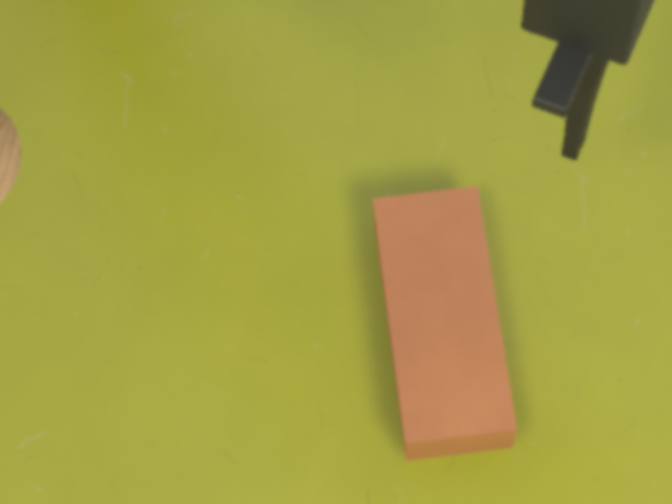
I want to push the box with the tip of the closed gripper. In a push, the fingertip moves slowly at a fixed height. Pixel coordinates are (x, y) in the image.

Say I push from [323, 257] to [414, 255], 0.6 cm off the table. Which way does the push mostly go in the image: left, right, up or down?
right

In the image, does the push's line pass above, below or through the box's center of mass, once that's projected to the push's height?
Above it

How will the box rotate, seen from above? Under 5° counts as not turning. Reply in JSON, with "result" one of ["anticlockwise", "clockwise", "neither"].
{"result": "clockwise"}
